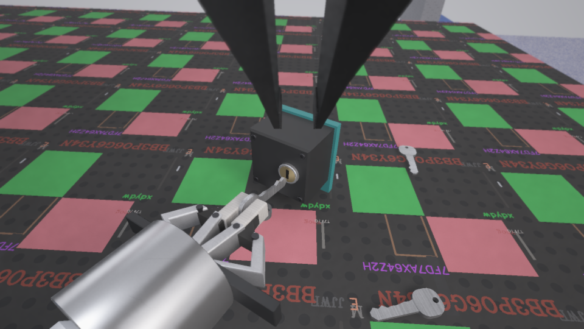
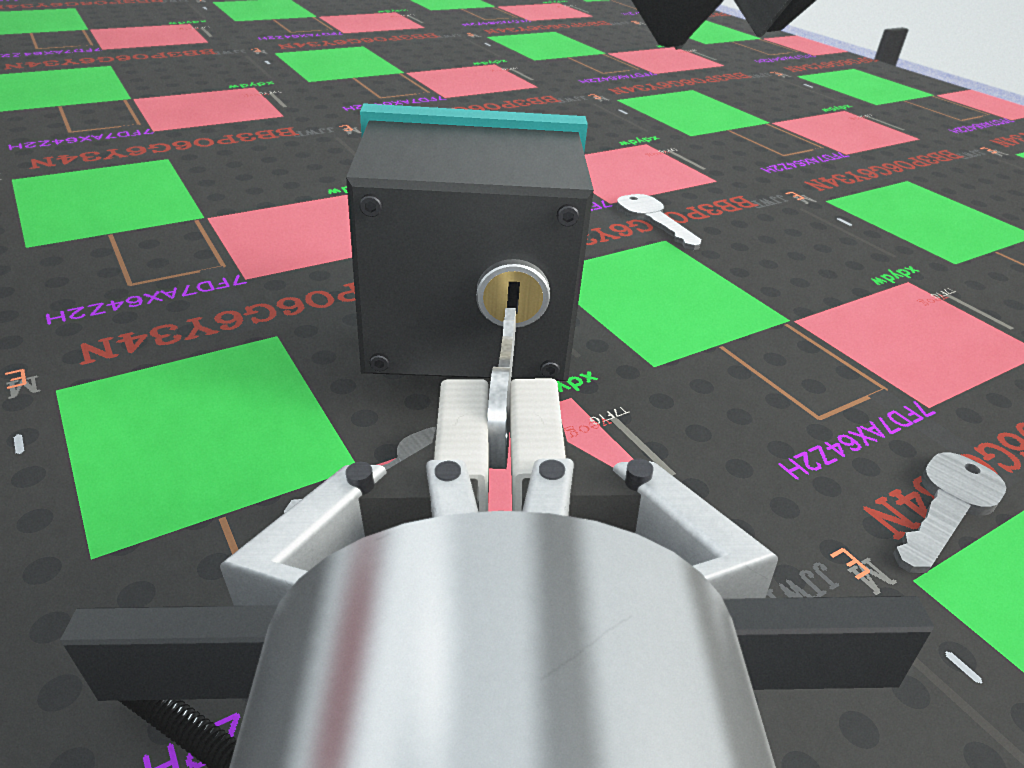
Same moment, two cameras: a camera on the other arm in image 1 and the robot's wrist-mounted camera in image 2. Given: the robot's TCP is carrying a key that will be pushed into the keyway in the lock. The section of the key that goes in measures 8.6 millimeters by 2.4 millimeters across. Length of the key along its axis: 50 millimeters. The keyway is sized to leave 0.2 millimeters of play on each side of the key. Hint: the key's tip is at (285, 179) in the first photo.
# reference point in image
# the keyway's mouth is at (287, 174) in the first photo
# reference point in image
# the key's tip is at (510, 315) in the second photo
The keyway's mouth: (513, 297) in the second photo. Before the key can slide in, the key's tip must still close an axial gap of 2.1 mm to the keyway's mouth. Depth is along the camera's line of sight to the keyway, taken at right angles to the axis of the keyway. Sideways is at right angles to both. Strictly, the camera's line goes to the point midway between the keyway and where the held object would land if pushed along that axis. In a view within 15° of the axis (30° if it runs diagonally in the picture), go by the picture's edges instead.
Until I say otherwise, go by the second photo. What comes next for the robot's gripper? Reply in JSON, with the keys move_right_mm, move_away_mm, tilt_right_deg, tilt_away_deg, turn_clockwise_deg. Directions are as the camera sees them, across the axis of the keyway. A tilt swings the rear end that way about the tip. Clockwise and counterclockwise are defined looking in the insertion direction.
{"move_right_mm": 0.7, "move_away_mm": -3.8, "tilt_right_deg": 4, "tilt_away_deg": 2, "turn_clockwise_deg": 3}
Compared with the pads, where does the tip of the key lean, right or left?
right
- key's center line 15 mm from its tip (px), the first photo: (273, 188)
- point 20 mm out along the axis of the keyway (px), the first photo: (272, 188)
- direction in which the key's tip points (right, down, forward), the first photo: [0.60, -0.45, 0.66]
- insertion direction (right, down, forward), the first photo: [0.54, -0.51, 0.67]
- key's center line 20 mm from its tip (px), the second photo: (506, 360)
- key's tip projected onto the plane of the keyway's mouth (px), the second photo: (510, 311)
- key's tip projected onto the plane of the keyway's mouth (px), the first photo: (286, 178)
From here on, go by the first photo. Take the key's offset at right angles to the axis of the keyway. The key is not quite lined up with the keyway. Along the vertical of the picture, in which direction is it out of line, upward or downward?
Downward
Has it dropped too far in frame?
Yes
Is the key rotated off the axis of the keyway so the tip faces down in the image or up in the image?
down
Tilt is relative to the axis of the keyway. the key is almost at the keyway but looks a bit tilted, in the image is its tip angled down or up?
its tip is angled down.
